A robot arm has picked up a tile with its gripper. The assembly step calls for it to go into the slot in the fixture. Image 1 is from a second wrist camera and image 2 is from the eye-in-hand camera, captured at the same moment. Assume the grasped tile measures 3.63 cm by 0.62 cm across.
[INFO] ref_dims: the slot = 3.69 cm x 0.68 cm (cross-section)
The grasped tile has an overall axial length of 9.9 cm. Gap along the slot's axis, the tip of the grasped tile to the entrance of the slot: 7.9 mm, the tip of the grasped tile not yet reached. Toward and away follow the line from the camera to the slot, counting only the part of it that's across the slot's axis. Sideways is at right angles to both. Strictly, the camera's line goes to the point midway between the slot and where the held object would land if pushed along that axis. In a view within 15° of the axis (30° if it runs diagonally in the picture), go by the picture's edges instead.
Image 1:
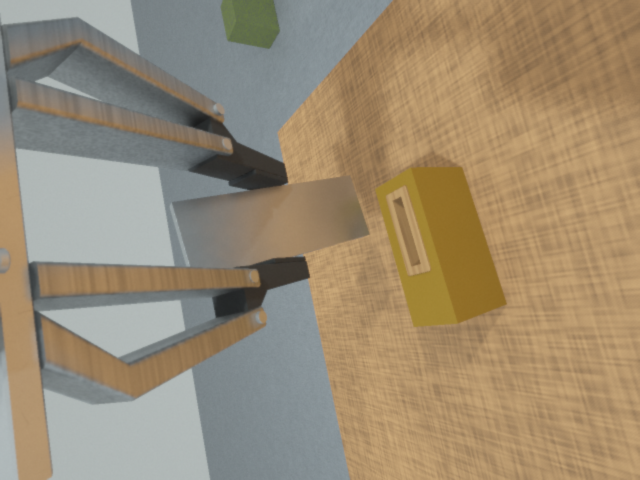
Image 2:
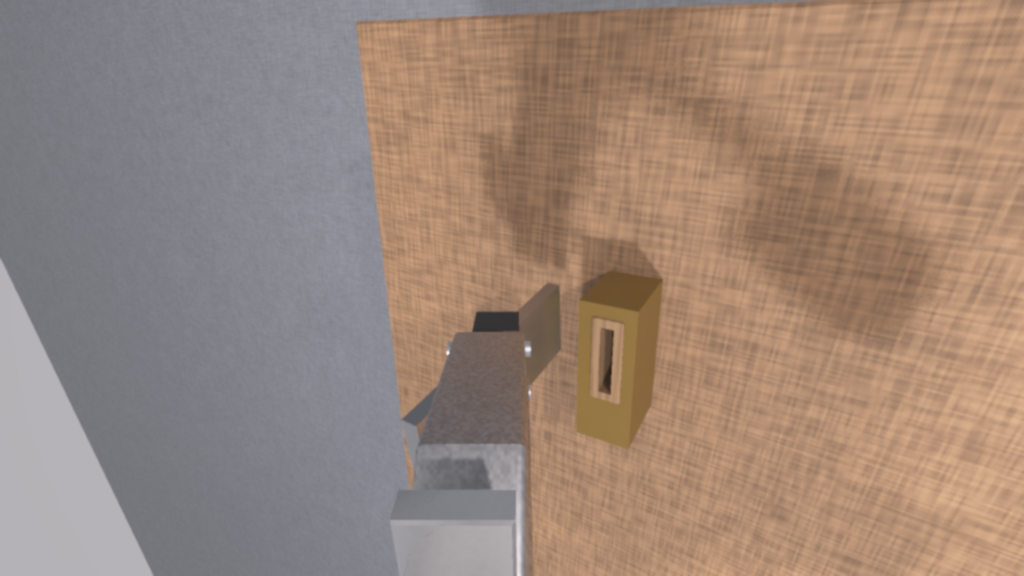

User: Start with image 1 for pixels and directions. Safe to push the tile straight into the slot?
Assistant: No. Tilt the tile's back end 6° toward the top of the picture, pivoting on its tip. Move the tile 1.69 cm toward the bottom of the picture and 2.86 cm toward the viewer. Then slide it straight in.
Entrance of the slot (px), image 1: (406, 231)
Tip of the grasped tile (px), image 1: (357, 206)
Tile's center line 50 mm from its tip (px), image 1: (281, 222)
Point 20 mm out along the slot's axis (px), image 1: (377, 235)
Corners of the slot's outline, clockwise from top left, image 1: (392, 200), (401, 196), (420, 263), (411, 266)
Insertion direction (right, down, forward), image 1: [0.84, -0.12, 0.54]
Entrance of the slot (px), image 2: (605, 362)
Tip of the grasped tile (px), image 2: (554, 316)
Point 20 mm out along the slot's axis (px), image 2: (590, 383)
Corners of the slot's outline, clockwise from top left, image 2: (600, 327), (614, 330), (610, 395), (597, 391)
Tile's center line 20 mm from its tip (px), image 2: (534, 338)
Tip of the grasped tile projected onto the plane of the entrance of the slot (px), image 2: (561, 310)
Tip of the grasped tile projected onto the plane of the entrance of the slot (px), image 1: (367, 205)
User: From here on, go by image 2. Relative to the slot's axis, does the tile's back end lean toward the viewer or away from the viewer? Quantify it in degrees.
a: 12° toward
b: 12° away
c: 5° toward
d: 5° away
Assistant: d
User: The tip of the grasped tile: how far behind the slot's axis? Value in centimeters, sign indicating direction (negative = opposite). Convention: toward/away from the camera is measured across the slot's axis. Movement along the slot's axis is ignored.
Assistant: -0.60
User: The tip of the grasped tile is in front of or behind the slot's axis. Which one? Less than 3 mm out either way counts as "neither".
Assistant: In front
